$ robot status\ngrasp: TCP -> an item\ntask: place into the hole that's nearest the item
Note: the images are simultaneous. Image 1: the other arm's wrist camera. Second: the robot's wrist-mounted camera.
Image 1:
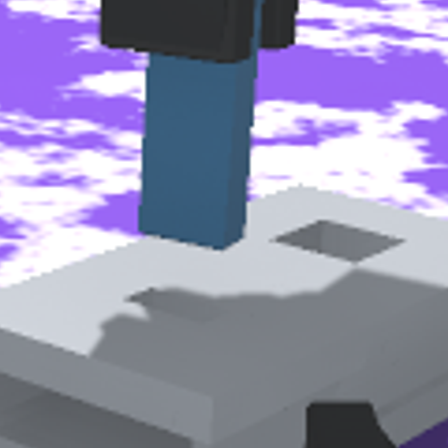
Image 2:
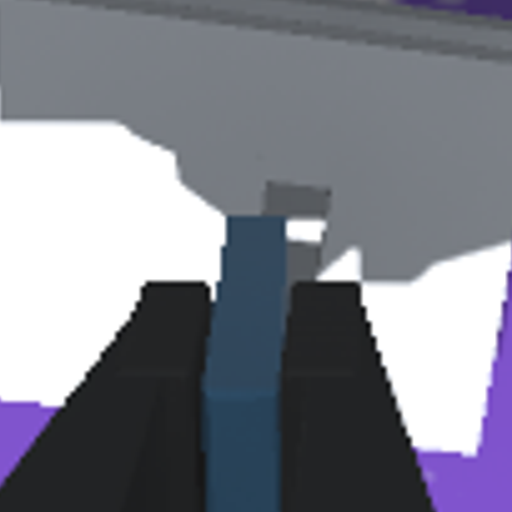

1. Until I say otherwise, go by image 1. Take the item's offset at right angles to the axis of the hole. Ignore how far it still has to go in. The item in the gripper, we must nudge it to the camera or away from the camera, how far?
To the camera, 2.8 mm.
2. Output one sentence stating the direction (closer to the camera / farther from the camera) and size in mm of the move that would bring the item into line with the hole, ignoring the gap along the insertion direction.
Move it 2.8 mm closer to the camera.
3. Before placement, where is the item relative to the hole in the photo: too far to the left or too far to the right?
It's too far to the right.
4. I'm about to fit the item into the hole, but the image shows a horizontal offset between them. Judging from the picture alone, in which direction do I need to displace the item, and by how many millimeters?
Left, 1.3 mm.
